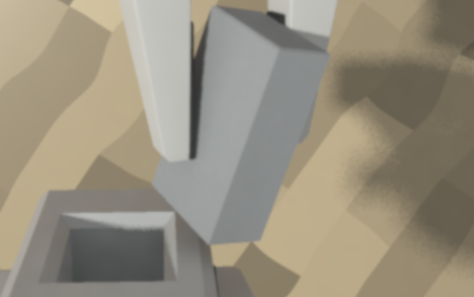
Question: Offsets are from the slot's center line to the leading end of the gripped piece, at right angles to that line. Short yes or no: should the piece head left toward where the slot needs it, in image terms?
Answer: Yes
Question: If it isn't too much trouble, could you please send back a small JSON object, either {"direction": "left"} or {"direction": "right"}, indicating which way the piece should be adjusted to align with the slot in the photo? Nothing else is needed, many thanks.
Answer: {"direction": "left"}
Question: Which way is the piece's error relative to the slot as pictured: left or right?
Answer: Right
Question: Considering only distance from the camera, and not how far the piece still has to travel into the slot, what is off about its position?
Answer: It is too far from the camera
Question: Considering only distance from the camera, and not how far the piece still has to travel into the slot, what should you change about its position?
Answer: Move it closer to the camera
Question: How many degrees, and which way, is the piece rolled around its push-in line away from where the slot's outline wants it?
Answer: 34° counterclockwise.
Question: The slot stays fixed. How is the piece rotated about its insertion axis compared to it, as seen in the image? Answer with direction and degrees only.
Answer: counterclockwise 34 degrees
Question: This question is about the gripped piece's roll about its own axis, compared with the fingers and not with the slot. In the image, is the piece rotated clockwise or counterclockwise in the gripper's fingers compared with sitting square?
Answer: counterclockwise
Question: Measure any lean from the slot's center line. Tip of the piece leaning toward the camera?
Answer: No
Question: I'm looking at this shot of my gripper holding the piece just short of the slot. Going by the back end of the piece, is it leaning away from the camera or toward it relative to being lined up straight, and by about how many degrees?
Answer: Toward the camera, 7°
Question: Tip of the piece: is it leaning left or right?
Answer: Left.
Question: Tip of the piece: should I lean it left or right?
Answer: Right.
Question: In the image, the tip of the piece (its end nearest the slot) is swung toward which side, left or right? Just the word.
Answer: left
